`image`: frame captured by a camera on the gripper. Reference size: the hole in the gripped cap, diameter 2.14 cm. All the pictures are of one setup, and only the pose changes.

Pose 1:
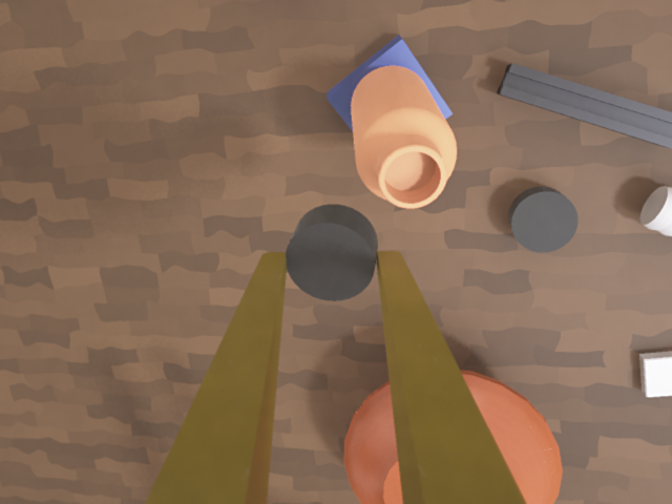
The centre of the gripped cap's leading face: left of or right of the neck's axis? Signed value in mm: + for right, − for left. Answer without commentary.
-25.5
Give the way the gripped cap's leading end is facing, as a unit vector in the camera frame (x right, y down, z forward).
[0.14, -0.49, 0.86]

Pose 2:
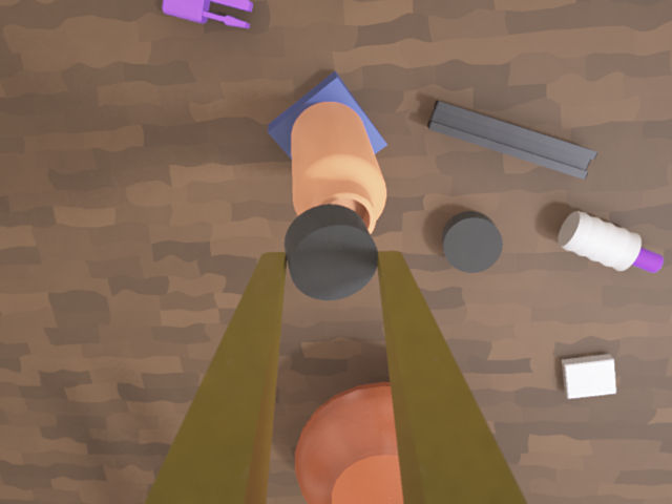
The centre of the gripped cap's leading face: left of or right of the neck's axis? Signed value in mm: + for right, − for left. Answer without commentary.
-6.6
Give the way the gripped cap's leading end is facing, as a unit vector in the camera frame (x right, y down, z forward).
[-0.20, -0.54, 0.82]

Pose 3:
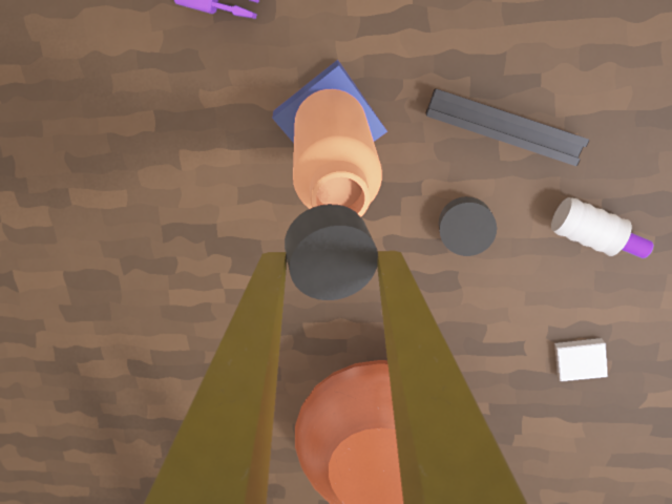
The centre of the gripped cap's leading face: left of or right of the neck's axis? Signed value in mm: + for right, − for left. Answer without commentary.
-5.8
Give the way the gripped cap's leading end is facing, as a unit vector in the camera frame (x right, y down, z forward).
[-0.19, -0.55, 0.81]

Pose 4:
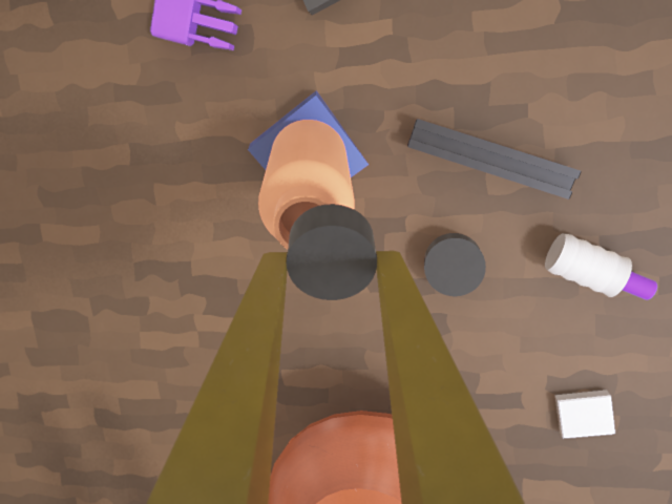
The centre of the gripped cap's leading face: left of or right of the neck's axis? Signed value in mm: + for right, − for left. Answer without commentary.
7.9
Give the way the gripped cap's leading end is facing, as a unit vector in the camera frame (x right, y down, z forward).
[-0.01, -0.55, 0.83]

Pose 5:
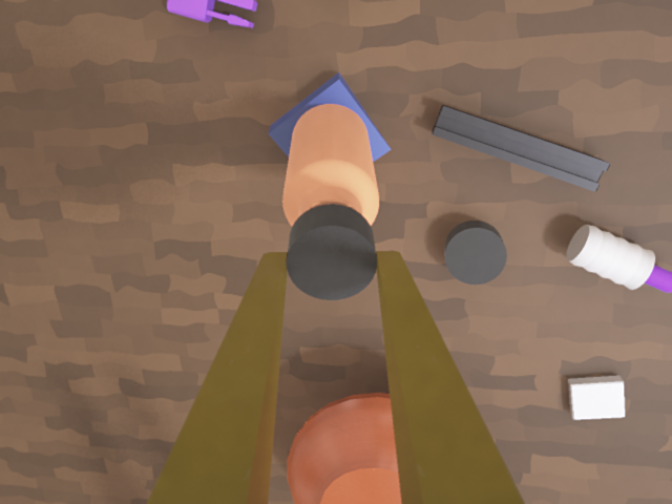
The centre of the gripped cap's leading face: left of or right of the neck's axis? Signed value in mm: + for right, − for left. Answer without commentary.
0.0
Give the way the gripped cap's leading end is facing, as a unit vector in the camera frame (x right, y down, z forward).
[-0.01, -0.55, 0.83]

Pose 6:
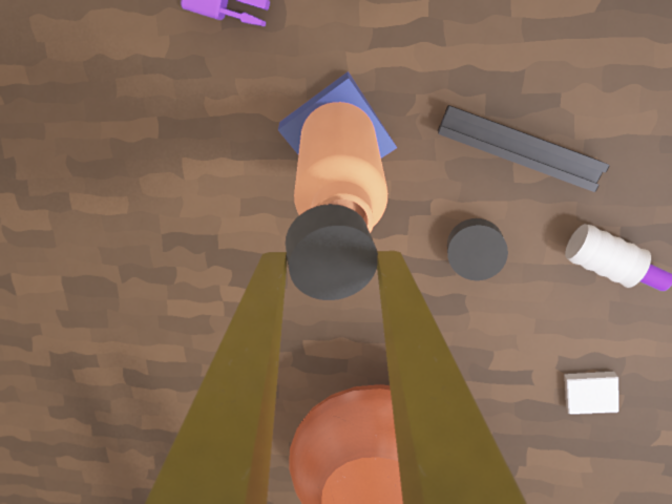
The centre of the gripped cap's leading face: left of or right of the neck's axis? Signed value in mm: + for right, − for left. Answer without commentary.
-4.7
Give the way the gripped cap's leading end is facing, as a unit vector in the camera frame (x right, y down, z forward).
[-0.16, -0.55, 0.82]

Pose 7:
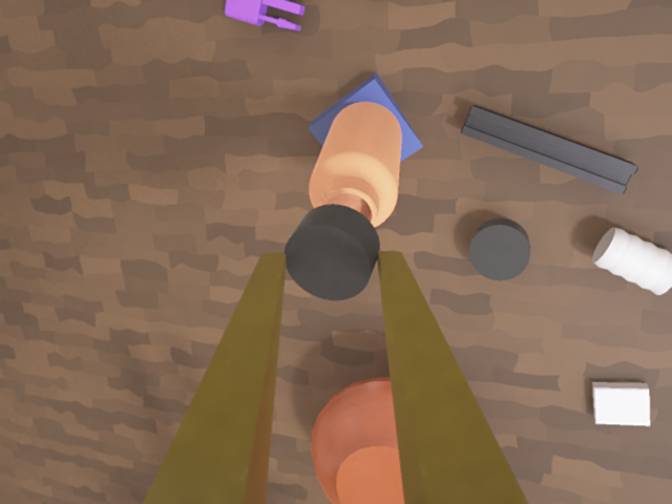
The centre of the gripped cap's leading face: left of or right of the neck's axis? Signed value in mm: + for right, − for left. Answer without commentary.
-0.8
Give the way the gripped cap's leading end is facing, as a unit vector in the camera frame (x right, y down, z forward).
[0.28, -0.53, 0.80]
